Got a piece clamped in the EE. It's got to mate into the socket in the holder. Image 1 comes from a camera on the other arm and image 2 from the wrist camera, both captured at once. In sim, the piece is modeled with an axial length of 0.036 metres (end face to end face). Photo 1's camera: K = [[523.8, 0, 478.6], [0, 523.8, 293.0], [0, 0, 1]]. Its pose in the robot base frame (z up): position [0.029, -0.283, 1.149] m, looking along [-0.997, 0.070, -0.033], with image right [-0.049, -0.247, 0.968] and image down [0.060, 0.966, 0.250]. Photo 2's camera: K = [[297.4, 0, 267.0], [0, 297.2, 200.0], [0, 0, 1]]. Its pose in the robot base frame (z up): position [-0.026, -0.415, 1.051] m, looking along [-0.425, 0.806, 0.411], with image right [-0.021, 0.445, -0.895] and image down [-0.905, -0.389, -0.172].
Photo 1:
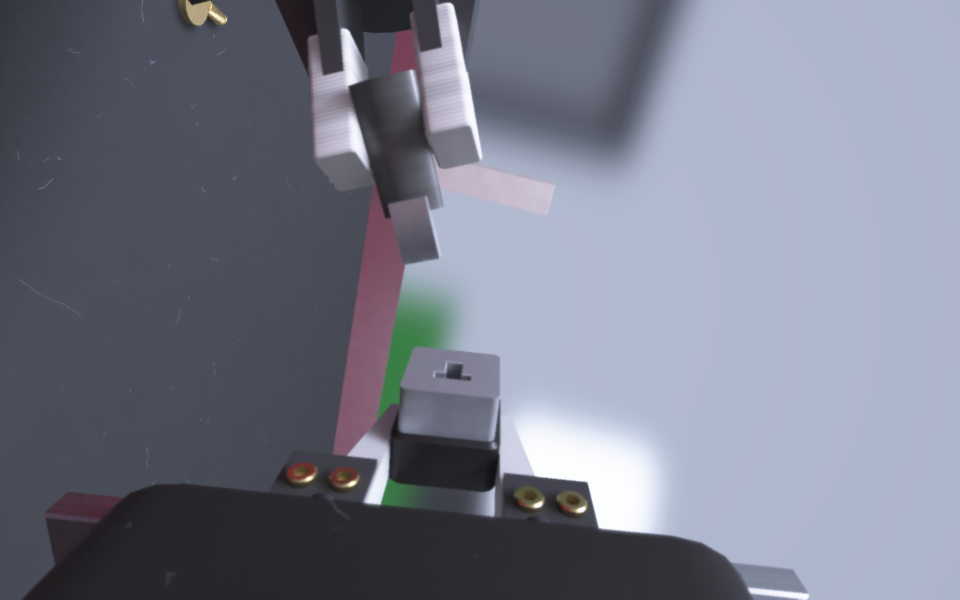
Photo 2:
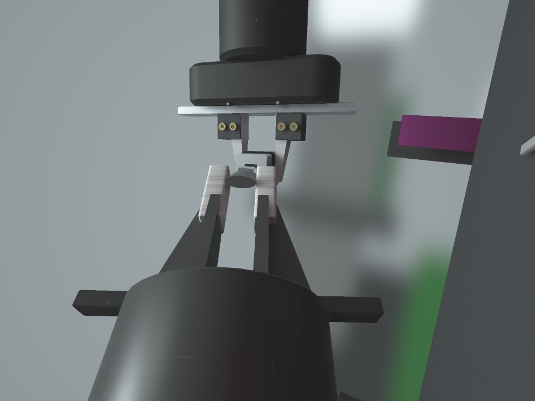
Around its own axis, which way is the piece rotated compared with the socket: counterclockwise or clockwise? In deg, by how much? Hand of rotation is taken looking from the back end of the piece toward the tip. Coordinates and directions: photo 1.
4° clockwise
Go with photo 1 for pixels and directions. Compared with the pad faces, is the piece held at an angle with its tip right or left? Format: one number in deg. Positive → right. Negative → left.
0
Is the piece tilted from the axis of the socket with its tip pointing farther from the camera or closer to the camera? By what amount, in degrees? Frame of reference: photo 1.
2° closer
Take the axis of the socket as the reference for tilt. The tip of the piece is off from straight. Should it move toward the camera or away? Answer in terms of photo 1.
away
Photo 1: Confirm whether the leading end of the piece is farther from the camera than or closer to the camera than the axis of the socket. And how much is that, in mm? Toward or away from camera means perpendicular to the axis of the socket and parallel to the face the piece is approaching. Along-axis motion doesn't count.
0 mm
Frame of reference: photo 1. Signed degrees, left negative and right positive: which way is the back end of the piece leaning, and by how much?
-18°
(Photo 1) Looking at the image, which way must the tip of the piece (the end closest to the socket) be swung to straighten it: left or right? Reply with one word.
left
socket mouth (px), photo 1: (453, 370)
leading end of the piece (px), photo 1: (425, 257)
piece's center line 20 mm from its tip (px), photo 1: (402, 163)
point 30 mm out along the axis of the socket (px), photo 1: (465, 244)
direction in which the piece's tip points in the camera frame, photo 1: [0.21, 0.94, 0.29]
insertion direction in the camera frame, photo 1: [-0.10, 0.94, 0.32]
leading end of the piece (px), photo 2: (247, 173)
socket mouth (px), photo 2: (250, 170)
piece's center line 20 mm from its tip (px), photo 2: (243, 177)
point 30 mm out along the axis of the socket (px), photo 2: (230, 174)
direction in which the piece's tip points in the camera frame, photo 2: [0.01, -0.20, 0.98]
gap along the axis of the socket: 26 mm
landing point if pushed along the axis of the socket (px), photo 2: (262, 170)
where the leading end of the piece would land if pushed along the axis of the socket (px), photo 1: (417, 367)
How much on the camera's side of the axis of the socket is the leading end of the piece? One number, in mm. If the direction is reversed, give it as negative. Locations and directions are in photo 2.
8
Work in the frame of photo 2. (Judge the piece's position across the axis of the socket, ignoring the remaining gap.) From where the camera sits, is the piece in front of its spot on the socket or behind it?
in front
